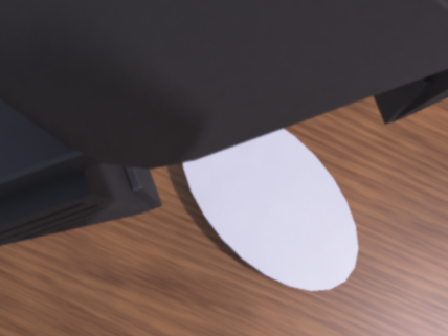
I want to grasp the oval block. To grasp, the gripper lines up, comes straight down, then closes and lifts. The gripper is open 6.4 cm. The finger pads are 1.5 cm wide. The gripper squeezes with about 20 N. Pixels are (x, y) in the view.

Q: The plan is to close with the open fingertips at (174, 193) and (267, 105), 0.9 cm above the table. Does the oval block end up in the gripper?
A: Yes.
